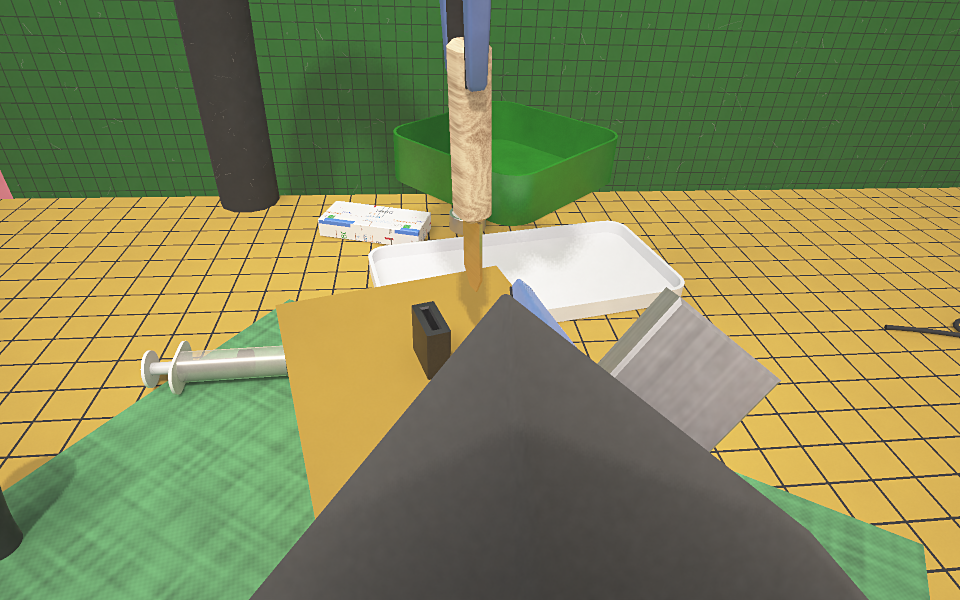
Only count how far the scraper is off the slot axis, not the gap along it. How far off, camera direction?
7.7 mm too far from the camera.

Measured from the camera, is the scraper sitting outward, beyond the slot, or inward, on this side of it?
Outward

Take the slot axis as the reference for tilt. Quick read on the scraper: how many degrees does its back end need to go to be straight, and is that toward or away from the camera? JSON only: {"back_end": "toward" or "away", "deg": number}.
{"back_end": "away", "deg": 2}

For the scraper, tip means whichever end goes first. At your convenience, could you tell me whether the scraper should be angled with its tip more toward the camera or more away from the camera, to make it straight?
Toward

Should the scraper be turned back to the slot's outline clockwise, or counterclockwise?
clockwise

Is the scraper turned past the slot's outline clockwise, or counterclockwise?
counterclockwise

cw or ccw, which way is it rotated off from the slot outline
ccw

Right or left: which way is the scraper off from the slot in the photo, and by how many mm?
Right, 17.5 mm

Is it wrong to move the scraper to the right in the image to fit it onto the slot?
Yes

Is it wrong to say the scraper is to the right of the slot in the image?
No

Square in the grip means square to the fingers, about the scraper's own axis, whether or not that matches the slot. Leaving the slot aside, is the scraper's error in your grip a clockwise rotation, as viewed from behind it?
No

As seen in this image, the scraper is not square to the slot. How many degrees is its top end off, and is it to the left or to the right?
3 degrees, to the left

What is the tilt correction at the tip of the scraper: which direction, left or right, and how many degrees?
Left, 3°

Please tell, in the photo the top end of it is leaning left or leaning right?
left
